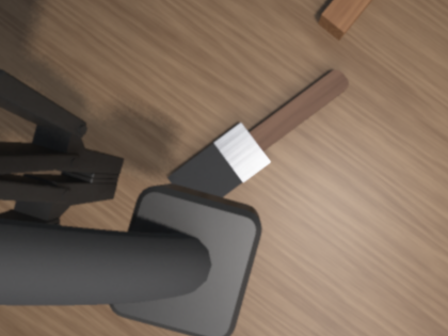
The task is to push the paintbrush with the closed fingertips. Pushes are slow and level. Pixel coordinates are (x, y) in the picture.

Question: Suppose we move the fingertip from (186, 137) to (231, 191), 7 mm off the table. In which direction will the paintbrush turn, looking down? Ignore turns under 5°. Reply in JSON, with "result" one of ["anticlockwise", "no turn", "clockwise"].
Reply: {"result": "anticlockwise"}
